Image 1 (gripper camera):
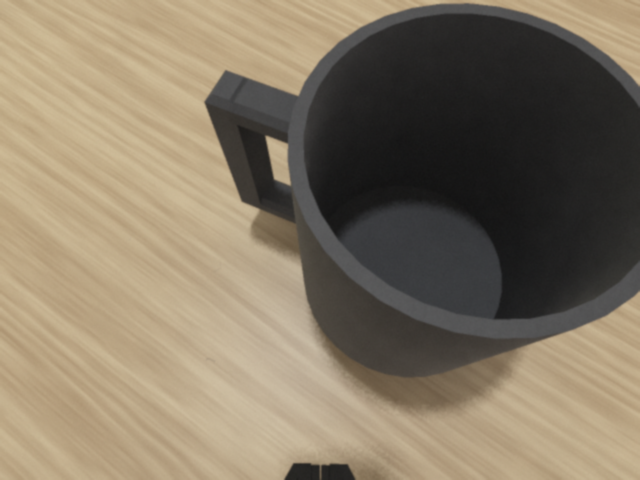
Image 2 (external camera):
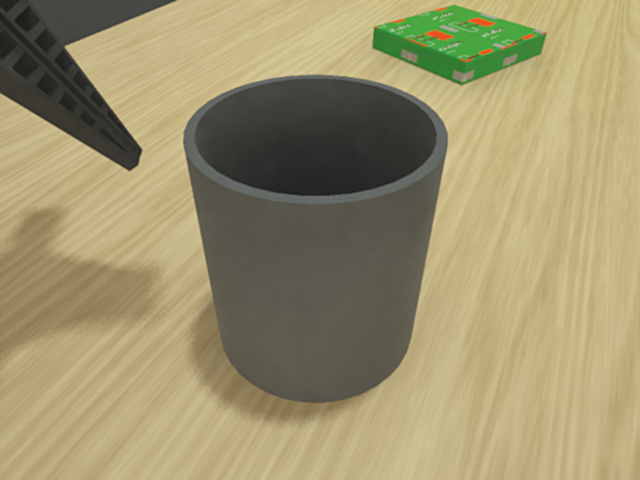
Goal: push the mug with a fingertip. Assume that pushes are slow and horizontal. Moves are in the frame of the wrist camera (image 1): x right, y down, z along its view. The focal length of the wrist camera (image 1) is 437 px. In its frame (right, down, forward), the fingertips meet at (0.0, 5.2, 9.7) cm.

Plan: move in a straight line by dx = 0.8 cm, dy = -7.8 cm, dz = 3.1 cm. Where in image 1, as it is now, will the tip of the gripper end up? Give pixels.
(346, 150)

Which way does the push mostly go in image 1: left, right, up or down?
up

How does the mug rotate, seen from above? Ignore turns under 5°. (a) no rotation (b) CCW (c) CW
c

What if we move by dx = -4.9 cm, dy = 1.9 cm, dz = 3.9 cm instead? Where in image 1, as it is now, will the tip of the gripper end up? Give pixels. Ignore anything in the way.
(163, 465)

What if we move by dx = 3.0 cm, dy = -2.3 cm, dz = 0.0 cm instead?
(453, 369)

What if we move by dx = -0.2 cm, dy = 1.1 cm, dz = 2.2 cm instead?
(311, 469)

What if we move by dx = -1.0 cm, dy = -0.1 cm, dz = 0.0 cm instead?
(275, 466)

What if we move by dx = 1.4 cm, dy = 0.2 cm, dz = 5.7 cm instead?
(359, 391)

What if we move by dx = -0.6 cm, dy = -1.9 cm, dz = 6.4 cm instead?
(304, 328)
